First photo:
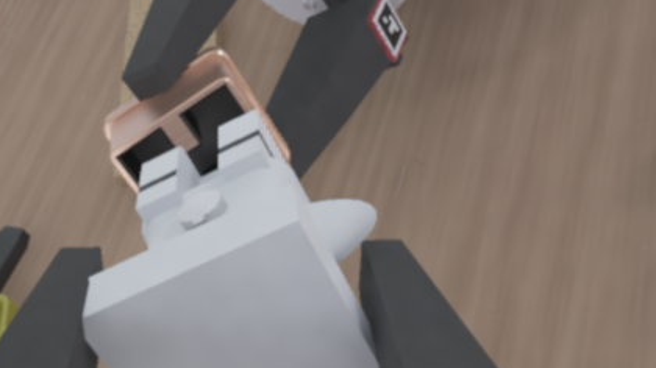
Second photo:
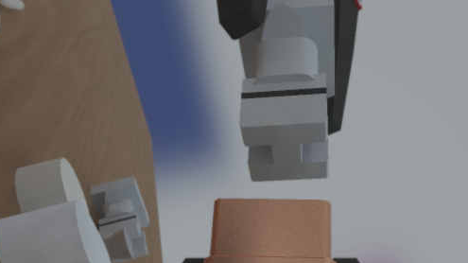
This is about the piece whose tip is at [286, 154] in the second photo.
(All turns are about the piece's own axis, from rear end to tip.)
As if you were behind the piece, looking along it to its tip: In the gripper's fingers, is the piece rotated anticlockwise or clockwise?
Anticlockwise

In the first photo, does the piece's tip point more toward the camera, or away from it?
Away

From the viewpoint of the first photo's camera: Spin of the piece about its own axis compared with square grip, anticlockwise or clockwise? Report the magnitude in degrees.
Anticlockwise, 26°

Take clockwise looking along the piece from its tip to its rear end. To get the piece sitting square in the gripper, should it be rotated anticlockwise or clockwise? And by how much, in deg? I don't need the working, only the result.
Anticlockwise, 26°
